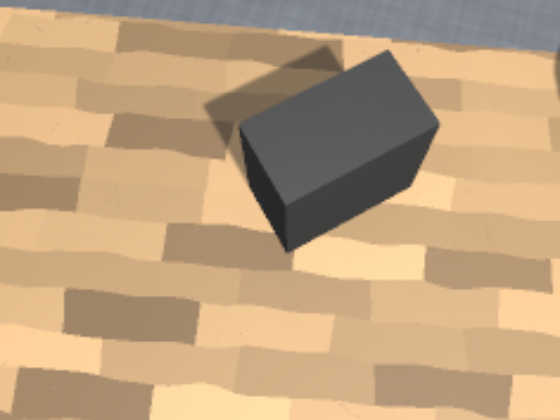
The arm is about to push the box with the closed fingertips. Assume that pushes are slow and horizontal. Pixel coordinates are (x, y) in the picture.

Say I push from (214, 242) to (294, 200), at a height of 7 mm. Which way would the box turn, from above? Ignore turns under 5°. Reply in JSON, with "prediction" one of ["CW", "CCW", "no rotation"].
{"prediction": "no rotation"}
